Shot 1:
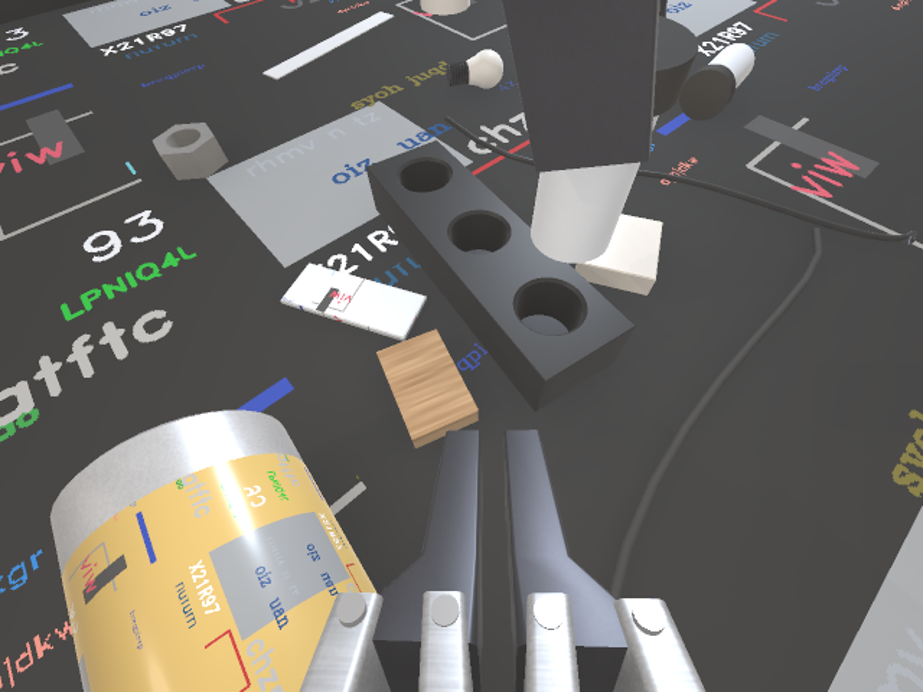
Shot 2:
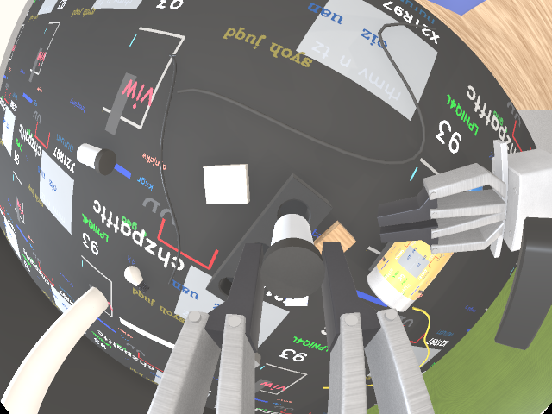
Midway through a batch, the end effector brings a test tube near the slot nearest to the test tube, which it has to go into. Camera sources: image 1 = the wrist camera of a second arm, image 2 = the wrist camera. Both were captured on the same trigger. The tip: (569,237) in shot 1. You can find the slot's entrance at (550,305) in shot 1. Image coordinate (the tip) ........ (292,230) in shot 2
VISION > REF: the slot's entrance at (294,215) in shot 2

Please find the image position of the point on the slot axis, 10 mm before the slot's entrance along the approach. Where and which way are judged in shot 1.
(554,288)
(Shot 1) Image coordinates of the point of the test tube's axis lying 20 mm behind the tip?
(583,182)
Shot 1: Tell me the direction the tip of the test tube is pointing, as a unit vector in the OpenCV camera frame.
[0.02, 0.53, 0.85]
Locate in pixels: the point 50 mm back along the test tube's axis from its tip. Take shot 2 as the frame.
(292,270)
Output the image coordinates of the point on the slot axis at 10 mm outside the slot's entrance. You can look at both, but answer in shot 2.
(294,219)
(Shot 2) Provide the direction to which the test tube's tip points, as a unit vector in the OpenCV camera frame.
[0.06, -0.24, 0.97]
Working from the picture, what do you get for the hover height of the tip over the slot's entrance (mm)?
33 mm
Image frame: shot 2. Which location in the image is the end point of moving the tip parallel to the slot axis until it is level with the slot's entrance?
(291,215)
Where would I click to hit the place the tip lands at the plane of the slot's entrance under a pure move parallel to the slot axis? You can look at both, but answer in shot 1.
(551,301)
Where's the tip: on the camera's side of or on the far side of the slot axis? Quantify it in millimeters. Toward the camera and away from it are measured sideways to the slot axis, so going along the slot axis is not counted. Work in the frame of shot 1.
far side, 2 mm
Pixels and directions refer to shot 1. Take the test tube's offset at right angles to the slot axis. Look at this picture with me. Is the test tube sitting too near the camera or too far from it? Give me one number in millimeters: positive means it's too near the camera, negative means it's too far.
-2 mm
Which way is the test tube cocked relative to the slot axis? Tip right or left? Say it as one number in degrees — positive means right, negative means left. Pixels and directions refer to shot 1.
0
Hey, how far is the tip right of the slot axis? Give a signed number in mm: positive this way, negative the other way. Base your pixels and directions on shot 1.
0
